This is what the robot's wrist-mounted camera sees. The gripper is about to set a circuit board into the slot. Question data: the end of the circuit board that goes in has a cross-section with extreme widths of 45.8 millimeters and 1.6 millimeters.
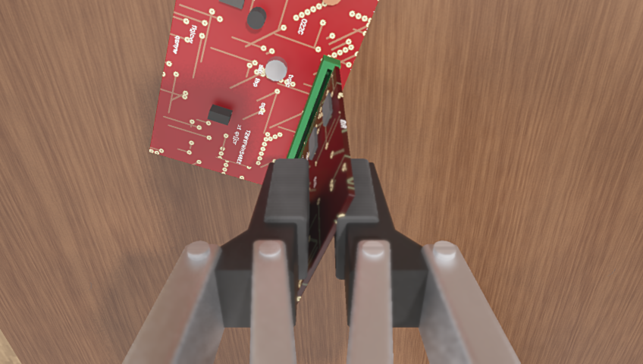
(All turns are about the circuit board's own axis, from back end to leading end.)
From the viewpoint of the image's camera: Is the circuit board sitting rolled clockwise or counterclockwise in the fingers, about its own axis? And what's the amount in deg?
Clockwise, 19°

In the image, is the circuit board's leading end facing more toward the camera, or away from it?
Away

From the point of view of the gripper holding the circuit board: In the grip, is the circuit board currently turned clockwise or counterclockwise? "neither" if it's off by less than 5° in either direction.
Clockwise

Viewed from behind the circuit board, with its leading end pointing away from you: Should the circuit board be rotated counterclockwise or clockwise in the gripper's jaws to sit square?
Counterclockwise

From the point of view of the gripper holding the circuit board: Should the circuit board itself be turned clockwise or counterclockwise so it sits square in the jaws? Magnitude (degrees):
Counterclockwise, 19°
